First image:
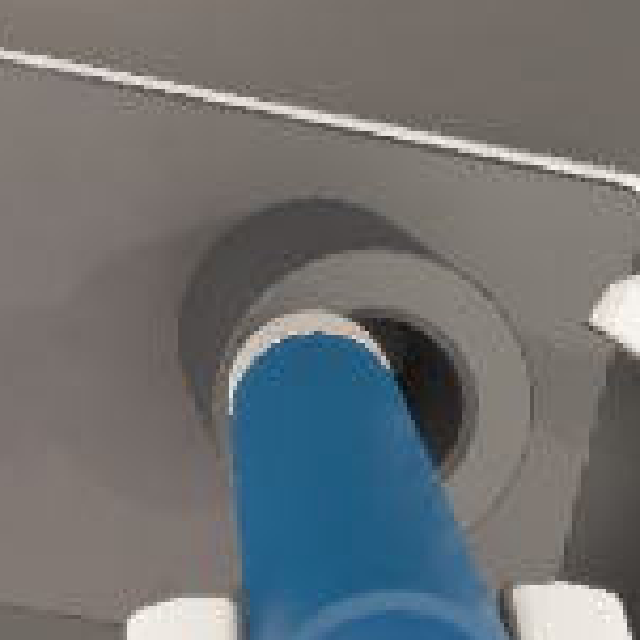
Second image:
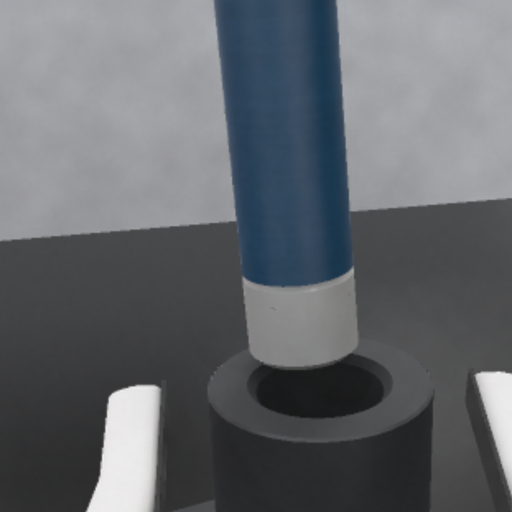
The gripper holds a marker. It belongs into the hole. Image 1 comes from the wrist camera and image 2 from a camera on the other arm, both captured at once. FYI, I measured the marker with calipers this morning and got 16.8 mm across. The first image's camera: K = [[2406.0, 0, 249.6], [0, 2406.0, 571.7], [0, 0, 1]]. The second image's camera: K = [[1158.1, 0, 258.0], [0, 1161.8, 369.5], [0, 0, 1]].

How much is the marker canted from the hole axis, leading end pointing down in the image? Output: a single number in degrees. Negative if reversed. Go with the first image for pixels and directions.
-0.4
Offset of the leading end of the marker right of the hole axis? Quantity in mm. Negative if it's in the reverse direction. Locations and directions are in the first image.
-7
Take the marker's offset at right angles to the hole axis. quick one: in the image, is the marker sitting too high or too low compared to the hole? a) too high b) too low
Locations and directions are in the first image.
a
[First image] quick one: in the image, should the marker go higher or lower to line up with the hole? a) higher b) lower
b
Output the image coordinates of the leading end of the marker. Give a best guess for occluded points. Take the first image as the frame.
(309, 390)
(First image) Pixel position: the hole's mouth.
(374, 411)
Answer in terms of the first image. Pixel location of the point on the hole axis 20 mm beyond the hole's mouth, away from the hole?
(406, 450)
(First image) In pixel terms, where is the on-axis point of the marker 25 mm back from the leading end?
(322, 441)
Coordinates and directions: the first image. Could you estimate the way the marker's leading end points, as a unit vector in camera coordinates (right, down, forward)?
[-0.02, -0.26, 0.97]
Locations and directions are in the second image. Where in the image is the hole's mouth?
(319, 382)
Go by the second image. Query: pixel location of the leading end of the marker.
(304, 350)
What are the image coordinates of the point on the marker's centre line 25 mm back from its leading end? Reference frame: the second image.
(291, 193)
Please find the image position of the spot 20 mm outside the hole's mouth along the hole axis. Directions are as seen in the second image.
(317, 257)
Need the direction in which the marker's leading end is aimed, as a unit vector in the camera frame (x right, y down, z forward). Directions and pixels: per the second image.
[0.09, 0.91, 0.40]
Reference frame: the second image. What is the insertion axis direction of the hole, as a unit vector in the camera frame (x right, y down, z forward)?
[0.04, 0.89, 0.45]
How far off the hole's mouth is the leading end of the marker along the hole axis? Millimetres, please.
2 mm
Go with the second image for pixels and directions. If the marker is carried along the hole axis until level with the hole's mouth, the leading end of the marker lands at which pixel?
(304, 361)
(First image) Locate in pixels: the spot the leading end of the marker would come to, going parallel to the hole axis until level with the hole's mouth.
(307, 387)
